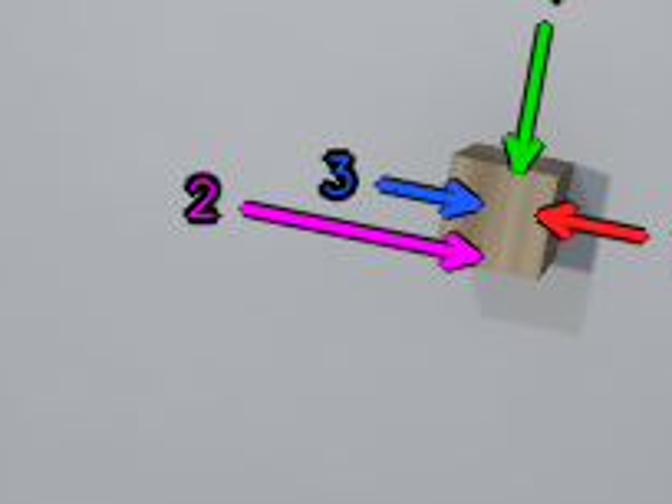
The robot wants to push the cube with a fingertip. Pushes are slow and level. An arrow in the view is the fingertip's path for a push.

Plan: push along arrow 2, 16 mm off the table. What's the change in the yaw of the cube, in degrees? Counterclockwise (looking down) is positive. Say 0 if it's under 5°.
25
